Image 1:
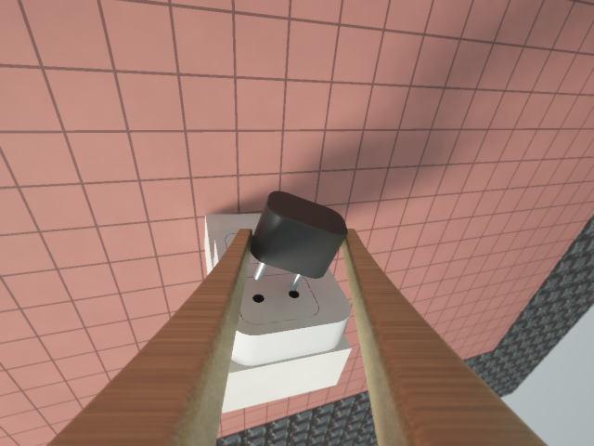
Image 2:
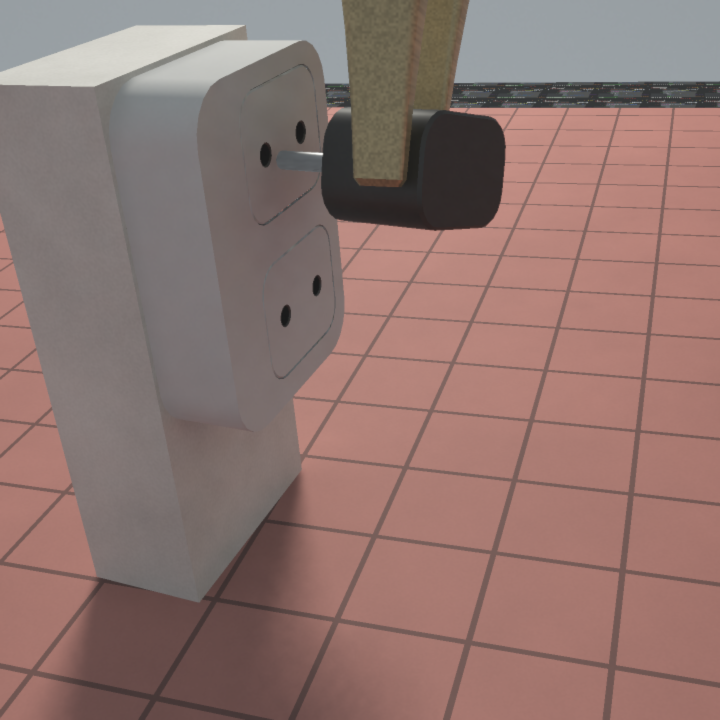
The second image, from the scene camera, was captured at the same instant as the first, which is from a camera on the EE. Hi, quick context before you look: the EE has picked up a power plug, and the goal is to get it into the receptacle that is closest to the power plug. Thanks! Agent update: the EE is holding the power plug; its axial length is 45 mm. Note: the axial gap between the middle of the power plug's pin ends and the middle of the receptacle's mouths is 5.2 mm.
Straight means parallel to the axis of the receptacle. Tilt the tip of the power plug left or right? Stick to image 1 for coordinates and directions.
Right

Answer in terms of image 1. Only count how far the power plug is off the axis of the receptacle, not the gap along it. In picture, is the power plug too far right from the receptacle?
No

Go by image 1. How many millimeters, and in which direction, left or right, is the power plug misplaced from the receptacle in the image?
1.9 mm, left

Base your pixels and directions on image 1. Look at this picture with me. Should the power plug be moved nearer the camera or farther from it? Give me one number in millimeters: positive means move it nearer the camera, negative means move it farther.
+3.8 mm

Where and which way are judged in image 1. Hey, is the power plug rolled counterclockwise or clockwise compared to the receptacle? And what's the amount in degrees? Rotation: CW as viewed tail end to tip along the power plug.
Clockwise, 18°

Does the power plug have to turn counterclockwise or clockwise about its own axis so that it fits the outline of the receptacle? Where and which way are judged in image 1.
Counterclockwise

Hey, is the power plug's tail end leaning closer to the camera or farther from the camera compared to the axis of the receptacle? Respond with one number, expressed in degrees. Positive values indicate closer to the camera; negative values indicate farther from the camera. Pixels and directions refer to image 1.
-2
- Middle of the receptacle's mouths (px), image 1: (276, 296)
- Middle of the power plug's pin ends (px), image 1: (275, 282)
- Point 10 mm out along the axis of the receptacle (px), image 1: (279, 281)
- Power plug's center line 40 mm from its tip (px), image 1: (305, 220)
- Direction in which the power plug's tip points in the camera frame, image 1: [-0.37, 0.80, 0.47]
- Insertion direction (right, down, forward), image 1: [-0.17, 0.84, 0.51]
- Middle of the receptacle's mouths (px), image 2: (283, 143)
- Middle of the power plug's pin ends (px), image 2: (305, 161)
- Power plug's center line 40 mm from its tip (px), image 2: (448, 171)
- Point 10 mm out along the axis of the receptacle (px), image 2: (321, 144)
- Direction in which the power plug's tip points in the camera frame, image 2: [-0.82, -0.17, 0.55]
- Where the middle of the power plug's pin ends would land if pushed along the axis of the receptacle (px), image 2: (286, 160)
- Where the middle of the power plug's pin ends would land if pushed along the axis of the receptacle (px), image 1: (273, 290)
